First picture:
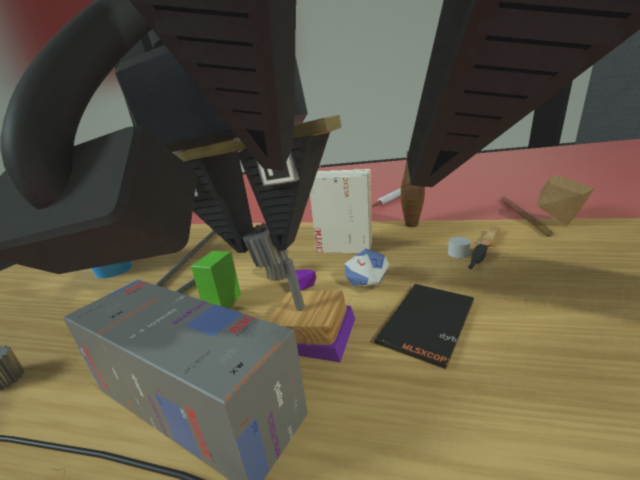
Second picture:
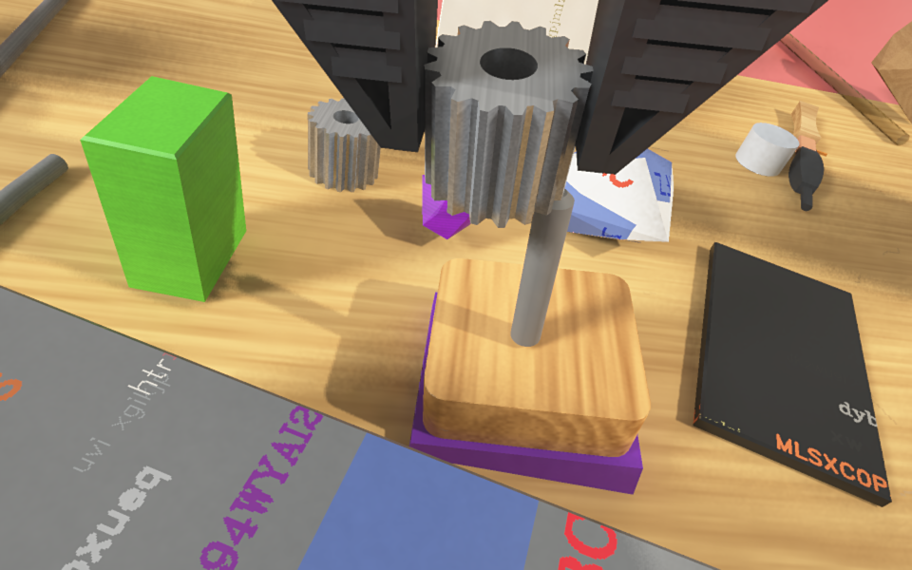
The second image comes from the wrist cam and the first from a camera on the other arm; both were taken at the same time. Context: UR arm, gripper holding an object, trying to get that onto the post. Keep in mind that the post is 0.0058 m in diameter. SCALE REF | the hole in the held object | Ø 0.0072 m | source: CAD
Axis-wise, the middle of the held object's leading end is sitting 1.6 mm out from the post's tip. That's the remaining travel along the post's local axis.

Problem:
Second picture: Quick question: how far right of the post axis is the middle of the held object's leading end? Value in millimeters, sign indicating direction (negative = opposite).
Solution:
-9.5

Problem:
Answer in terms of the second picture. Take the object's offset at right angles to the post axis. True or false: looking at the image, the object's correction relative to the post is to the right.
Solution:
True

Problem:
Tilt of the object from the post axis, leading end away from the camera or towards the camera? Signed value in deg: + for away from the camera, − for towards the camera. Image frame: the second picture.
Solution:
8

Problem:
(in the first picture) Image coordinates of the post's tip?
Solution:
(286, 259)

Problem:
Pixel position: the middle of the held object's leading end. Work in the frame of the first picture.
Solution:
(271, 257)

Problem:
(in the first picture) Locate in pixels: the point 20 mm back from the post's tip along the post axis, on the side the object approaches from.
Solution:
(277, 227)

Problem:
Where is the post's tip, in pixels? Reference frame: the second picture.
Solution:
(557, 191)

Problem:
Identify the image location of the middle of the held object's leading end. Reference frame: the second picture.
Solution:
(494, 176)

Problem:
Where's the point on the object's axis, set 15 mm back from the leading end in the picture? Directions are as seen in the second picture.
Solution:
(505, 87)

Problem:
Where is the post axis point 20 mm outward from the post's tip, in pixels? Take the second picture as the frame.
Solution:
(586, 60)

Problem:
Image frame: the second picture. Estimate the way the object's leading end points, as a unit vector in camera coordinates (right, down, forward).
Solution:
[-0.04, 0.61, 0.79]

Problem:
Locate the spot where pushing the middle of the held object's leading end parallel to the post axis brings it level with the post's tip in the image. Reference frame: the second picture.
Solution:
(493, 185)

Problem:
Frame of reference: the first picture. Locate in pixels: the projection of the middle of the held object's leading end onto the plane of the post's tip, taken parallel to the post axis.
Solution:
(272, 260)

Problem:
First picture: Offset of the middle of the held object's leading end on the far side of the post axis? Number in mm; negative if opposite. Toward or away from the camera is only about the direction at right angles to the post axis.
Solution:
4.9

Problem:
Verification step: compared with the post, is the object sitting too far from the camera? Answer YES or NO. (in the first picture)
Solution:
YES

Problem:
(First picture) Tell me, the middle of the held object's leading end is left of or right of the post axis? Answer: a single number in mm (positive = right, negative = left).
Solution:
-8.3

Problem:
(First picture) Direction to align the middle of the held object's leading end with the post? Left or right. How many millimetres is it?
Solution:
right, 8.3 mm
